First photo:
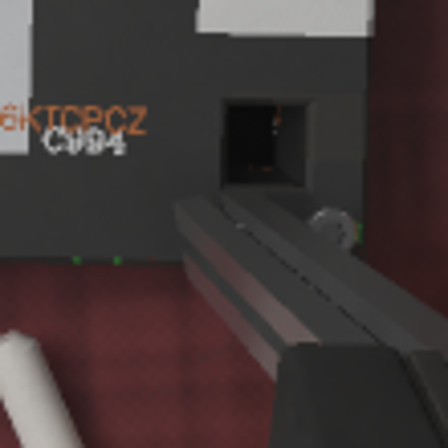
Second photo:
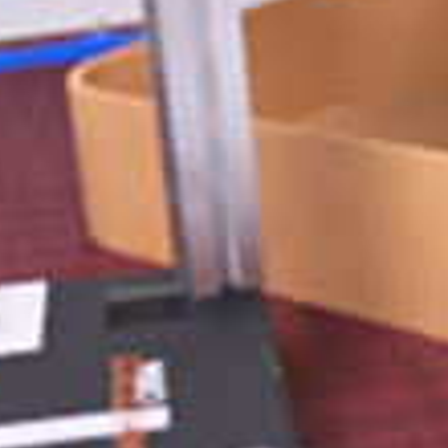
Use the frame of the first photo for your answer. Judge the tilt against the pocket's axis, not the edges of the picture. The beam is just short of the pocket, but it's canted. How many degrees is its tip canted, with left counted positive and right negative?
+3°

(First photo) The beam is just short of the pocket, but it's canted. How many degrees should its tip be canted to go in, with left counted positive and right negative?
-3°

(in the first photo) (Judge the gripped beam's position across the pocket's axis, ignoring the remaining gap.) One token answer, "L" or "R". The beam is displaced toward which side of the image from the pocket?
L

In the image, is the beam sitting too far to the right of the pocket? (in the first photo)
No

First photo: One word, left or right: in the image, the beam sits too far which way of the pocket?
left

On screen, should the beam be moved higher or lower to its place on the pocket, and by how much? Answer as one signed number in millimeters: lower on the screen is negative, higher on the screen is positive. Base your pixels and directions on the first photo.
+10 mm

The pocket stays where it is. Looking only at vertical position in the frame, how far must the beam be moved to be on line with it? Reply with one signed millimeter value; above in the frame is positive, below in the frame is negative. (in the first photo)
+10 mm

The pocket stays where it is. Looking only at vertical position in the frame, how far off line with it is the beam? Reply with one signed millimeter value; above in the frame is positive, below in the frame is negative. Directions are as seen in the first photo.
-10 mm

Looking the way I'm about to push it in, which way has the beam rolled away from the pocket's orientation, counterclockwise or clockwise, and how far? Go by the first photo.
Counterclockwise, 13°.

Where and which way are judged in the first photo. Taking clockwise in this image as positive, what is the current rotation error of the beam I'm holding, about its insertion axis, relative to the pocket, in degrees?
-13°

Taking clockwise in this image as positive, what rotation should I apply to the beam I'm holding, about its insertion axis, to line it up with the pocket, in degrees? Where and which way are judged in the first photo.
+13°
